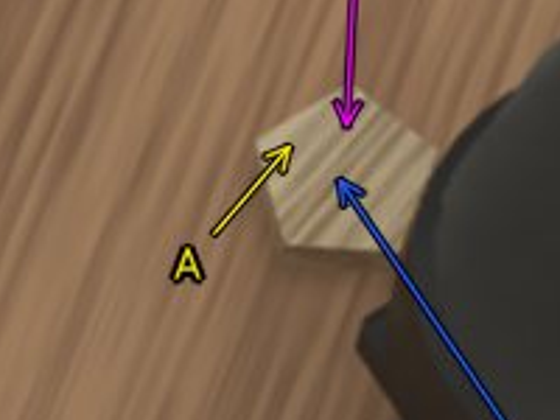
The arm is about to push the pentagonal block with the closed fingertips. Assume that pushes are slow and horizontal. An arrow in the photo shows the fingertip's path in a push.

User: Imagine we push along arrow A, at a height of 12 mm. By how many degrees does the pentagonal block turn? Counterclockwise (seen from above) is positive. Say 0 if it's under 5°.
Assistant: -34
